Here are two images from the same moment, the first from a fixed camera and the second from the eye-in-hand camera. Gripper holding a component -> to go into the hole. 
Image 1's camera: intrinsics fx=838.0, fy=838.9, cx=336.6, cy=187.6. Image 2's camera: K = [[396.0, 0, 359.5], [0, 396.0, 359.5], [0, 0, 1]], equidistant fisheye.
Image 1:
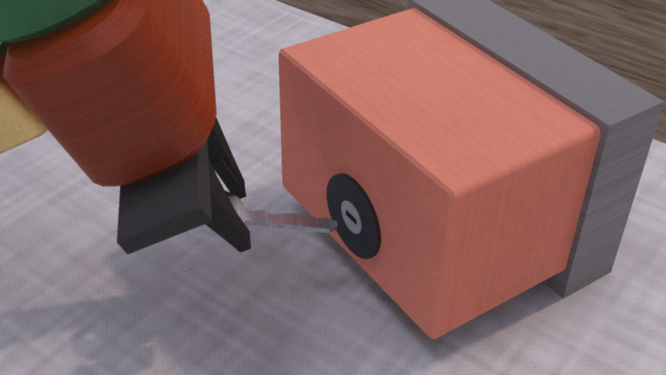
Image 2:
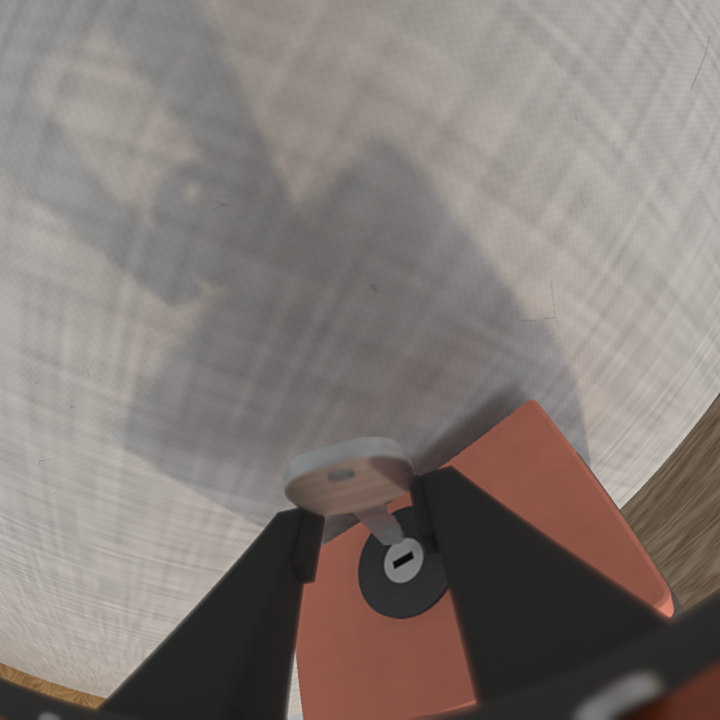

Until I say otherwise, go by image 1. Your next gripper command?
Swing the component's tail end 28.0° down in the image and 5.1° towards the camera, pivoting on its tip. Roll it 6.8° counterclockwise, as seen from its tail end. Shift the component 1 mm up in the image and 4 mm towards the camera. Then guide it straight in.
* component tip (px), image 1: (336, 225)
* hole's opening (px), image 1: (351, 217)
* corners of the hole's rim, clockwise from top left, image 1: (345, 209), (356, 219), (356, 225), (345, 214)
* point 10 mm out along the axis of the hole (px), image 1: (326, 227)
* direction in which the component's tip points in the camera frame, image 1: [0.95, 0.12, 0.30]
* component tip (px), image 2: (396, 540)
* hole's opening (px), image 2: (403, 560)
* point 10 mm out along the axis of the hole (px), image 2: (378, 550)
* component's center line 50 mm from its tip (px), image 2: (335, 460)
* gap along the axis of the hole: 4 mm
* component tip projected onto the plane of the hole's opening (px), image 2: (407, 545)
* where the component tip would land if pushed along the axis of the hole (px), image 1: (347, 221)
